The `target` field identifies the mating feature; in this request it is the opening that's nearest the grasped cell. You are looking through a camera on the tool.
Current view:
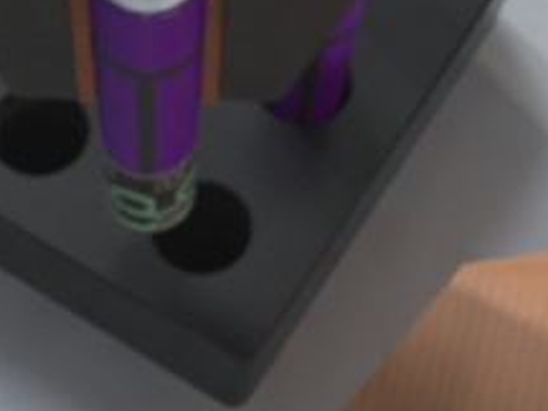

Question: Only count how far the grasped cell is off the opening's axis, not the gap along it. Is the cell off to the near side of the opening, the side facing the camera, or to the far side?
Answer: near
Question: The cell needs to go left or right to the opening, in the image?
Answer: Right
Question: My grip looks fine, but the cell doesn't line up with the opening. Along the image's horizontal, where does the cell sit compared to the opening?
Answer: To the left of it.
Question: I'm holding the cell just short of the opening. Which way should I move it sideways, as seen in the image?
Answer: Right.
